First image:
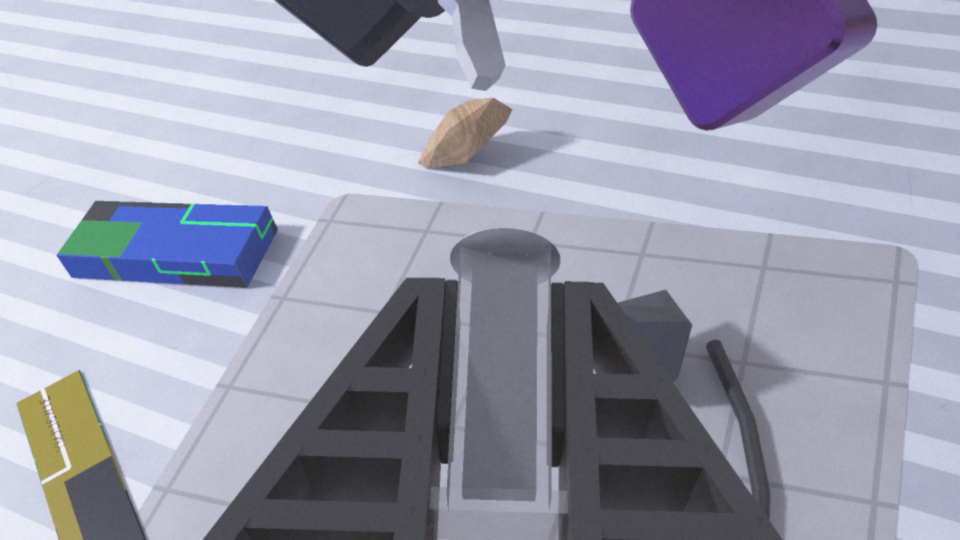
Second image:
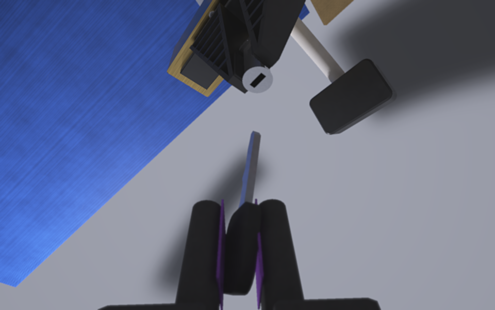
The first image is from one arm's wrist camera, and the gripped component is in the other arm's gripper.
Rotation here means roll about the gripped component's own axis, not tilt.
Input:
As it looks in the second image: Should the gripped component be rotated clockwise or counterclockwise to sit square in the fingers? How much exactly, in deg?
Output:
counterclockwise, 17 deg

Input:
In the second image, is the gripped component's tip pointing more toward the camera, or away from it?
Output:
away
